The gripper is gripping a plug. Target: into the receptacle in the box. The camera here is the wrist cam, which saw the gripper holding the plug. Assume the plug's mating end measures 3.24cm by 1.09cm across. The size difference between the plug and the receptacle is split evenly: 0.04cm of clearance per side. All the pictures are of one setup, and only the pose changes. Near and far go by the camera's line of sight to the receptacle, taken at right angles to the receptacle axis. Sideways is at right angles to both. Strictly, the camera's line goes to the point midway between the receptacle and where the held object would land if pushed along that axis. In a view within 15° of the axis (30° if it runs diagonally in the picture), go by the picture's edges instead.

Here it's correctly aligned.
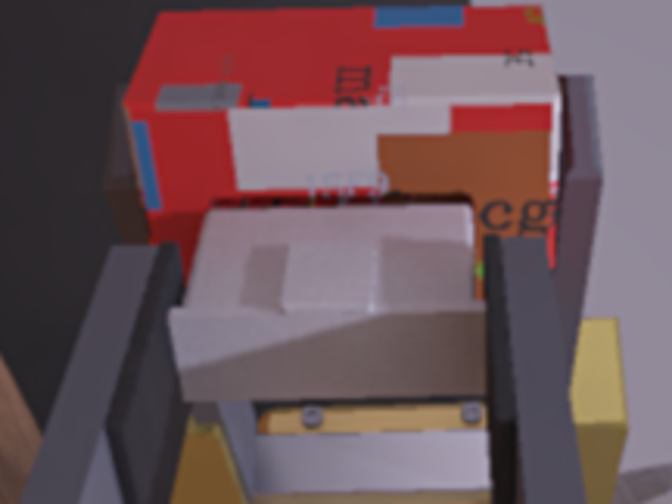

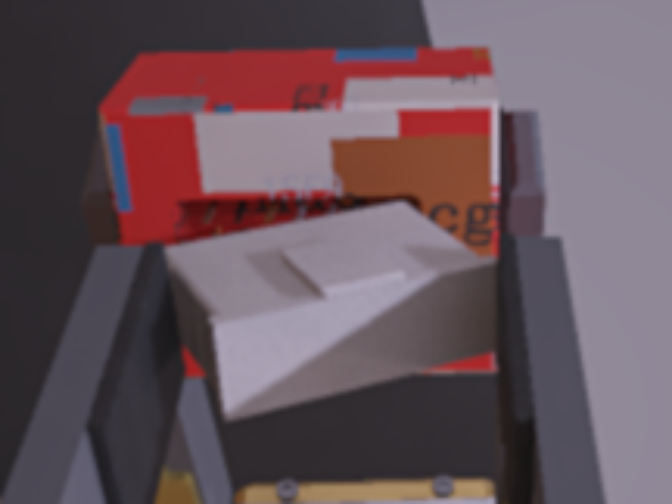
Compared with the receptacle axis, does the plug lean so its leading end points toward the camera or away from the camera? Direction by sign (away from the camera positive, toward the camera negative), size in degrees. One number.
8
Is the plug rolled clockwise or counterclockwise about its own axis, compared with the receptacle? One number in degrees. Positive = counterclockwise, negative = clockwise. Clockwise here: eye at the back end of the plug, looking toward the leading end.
0
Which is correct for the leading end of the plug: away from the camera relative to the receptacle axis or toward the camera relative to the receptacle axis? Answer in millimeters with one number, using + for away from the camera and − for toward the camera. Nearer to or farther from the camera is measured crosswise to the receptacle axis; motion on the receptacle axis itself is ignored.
-2
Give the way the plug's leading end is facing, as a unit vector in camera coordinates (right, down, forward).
[-0.46, -0.44, 0.77]
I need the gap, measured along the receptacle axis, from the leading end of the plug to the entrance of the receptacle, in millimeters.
14 mm

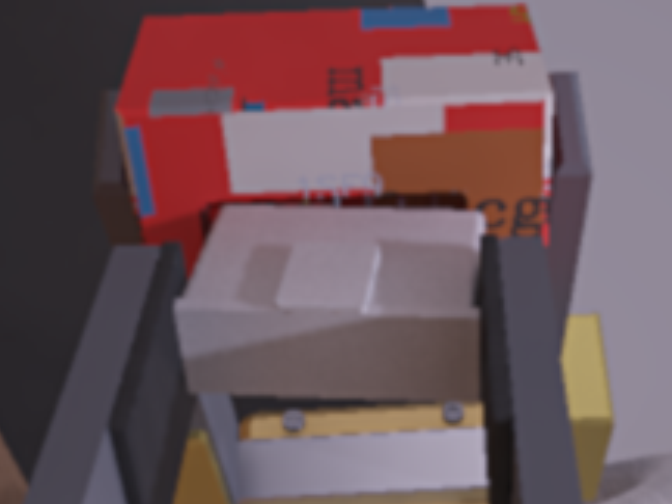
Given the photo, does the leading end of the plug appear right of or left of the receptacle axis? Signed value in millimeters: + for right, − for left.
2
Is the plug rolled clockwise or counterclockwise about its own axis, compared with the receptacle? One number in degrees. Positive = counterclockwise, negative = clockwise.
0
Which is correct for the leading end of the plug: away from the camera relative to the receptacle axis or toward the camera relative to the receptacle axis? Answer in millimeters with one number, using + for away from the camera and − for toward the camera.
0
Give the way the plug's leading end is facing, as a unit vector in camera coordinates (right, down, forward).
[0.07, -0.62, 0.78]
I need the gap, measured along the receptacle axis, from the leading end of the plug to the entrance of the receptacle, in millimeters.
2 mm

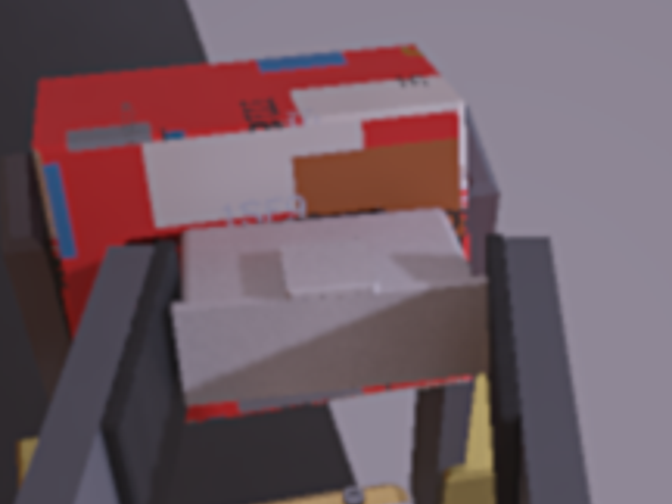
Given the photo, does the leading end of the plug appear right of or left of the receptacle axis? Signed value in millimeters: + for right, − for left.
7
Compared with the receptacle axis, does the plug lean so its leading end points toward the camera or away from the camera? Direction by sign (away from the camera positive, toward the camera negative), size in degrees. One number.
1
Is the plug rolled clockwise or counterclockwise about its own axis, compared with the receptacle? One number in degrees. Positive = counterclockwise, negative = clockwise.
-1
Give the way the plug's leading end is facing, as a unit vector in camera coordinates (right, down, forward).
[-0.18, -0.50, 0.85]
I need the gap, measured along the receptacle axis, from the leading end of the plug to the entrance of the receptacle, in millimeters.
2 mm

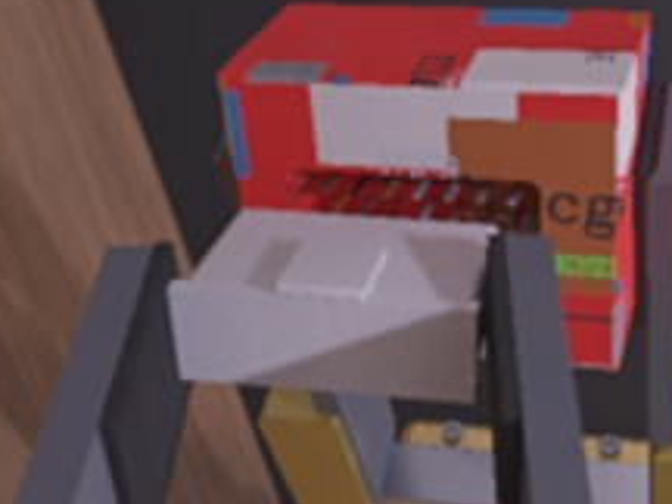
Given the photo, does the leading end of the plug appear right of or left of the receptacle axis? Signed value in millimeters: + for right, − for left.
-3
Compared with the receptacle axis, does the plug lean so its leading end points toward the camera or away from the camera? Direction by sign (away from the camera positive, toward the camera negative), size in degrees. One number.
5
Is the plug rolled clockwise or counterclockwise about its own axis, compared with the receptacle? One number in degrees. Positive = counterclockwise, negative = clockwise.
-2
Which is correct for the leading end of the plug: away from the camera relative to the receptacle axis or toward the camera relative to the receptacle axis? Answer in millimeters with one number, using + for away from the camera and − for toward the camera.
3
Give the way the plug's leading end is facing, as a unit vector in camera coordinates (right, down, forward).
[0.15, -0.52, 0.84]
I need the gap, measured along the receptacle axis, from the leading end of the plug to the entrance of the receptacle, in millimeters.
9 mm
